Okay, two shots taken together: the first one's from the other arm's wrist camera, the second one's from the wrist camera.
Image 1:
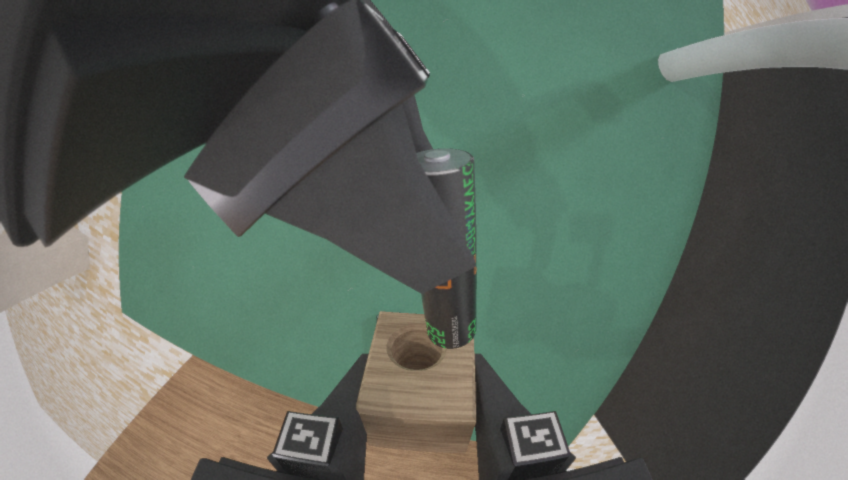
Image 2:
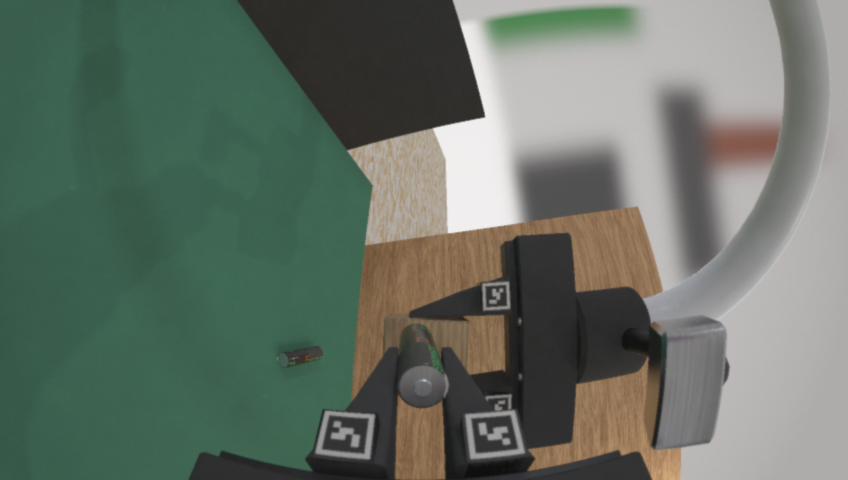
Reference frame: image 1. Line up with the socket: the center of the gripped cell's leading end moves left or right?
left
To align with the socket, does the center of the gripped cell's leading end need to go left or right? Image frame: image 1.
left
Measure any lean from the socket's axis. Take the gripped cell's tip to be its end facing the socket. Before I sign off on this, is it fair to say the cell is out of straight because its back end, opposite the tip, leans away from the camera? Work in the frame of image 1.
No
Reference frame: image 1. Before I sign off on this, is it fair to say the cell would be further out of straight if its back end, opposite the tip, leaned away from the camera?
No
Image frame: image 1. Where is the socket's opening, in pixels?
(416, 346)
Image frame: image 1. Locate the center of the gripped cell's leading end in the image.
(451, 329)
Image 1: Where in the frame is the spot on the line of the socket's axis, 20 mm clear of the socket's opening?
(415, 311)
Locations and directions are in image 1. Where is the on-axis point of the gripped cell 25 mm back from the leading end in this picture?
(447, 280)
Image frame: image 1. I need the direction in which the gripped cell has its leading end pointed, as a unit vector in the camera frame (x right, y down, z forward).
[0.11, 0.82, 0.56]
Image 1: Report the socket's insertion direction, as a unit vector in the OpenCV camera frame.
[0.01, 0.84, 0.54]
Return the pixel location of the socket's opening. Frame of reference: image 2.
(415, 357)
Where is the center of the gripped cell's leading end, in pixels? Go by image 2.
(416, 339)
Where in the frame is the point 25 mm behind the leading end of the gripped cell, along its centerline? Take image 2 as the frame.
(418, 352)
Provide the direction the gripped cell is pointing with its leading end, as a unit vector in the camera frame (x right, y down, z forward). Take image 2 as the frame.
[-0.05, 0.05, 1.00]
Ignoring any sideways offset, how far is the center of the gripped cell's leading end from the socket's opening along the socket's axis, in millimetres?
11.2 mm
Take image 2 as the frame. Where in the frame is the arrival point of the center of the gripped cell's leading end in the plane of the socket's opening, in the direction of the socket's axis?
(416, 335)
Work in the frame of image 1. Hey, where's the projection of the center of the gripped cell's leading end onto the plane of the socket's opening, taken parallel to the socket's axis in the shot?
(450, 347)
